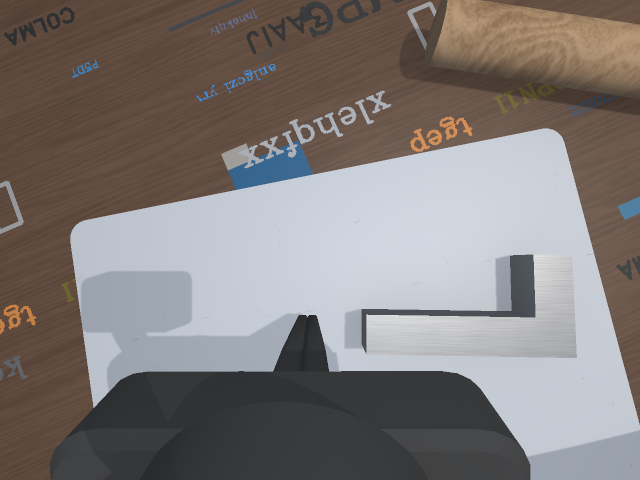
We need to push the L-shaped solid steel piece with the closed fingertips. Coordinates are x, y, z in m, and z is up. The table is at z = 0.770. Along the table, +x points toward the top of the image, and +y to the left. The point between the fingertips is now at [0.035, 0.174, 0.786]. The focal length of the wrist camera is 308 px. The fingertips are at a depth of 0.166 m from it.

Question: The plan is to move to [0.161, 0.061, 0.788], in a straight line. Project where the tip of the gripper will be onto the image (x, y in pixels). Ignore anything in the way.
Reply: [509, 90]

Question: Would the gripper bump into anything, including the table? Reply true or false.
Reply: false

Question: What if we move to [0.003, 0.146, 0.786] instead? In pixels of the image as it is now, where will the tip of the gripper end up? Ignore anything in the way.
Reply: [359, 380]

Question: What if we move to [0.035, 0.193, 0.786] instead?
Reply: [270, 318]
